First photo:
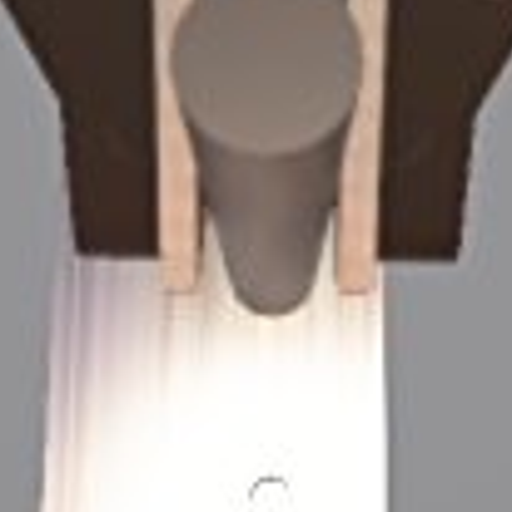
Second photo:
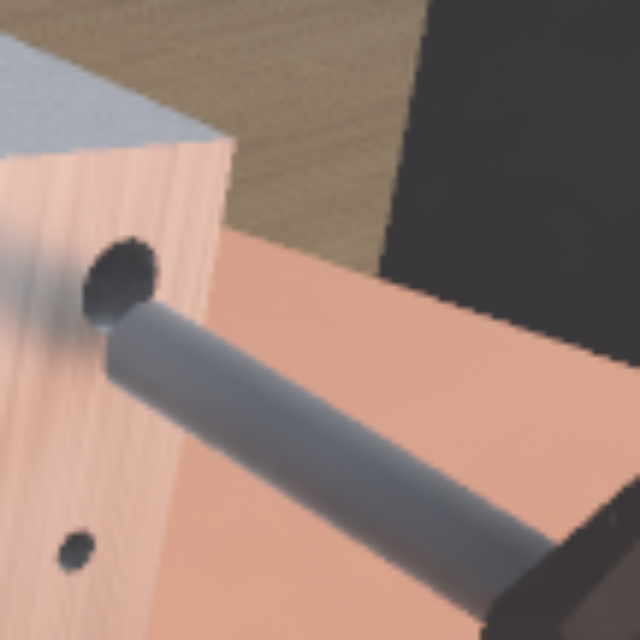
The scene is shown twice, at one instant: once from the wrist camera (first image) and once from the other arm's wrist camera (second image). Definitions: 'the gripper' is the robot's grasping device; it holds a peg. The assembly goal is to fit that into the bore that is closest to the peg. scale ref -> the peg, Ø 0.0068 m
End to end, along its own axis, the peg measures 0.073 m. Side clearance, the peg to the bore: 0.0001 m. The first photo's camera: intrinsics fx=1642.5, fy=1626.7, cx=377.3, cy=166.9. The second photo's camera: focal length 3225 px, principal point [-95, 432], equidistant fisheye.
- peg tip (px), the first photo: [272, 275]
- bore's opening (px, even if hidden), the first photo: [274, 240]
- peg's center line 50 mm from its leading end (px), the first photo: [270, 169]
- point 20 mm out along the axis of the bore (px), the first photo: [273, 188]
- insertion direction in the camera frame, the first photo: [-0.06, 0.22, 0.97]
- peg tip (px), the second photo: [140, 345]
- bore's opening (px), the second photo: [120, 285]
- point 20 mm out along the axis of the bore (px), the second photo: [315, 387]
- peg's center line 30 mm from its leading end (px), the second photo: [440, 533]
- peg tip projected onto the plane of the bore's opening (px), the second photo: [112, 330]
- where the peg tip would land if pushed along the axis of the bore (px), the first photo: [273, 281]

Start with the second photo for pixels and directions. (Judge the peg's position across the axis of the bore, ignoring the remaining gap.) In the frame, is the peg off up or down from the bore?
down

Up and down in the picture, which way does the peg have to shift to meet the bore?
Up

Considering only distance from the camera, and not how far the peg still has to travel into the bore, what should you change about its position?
Move it closer to the camera

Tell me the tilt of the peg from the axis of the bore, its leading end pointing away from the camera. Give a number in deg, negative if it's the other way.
-2

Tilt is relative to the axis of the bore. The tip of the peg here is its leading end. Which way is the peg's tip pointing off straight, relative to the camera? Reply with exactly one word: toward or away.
toward
